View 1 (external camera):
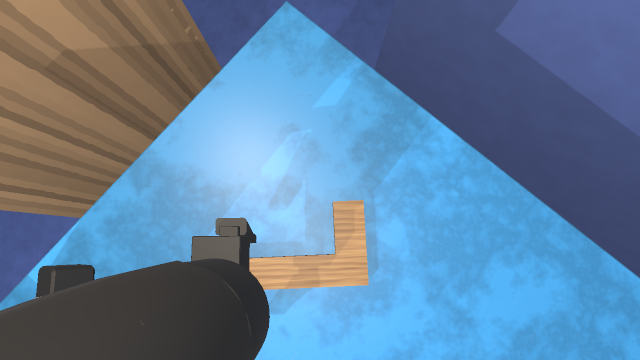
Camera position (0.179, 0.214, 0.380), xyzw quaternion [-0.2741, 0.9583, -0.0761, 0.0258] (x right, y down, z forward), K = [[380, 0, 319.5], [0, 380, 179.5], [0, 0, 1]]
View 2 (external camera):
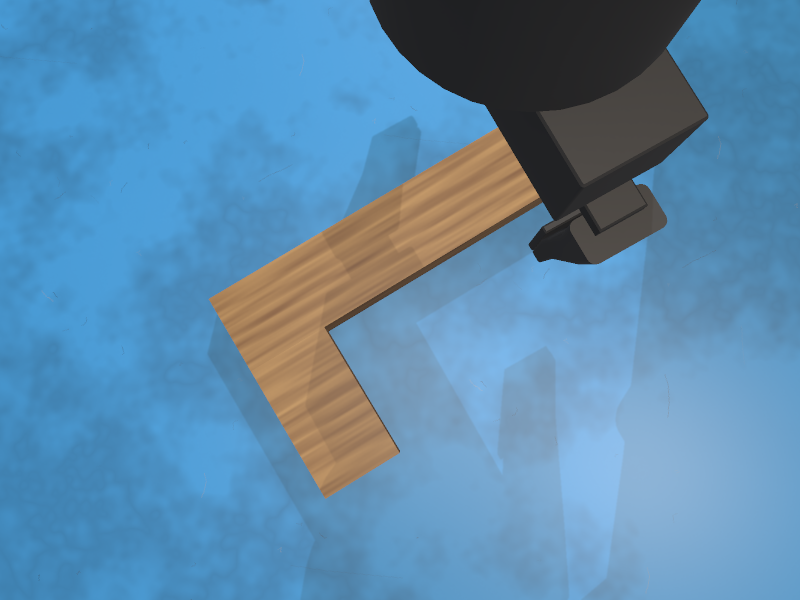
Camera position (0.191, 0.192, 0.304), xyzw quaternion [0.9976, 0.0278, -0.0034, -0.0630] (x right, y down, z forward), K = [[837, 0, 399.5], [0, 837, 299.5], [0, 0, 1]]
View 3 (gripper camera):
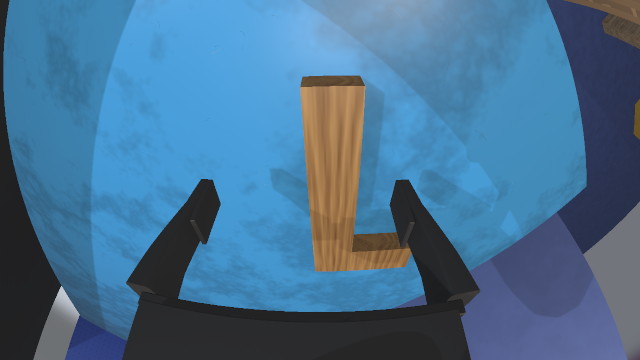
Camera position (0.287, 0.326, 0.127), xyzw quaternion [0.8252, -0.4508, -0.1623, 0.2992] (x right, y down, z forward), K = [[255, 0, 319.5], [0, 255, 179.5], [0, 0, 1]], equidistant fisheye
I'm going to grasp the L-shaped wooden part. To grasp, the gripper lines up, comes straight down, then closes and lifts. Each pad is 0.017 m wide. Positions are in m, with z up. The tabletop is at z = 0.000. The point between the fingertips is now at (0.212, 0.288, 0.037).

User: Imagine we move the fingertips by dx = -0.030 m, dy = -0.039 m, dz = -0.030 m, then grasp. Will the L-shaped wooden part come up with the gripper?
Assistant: Yes.

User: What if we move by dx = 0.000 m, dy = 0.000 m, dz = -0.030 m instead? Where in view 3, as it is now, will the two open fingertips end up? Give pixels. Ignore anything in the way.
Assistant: (232, 157) and (381, 157)

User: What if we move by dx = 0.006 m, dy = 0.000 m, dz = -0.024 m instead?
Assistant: (232, 156) and (390, 156)

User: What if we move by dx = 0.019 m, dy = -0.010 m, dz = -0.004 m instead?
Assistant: (249, 170) and (429, 171)

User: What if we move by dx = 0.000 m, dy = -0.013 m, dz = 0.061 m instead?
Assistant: (209, 316) and (443, 313)
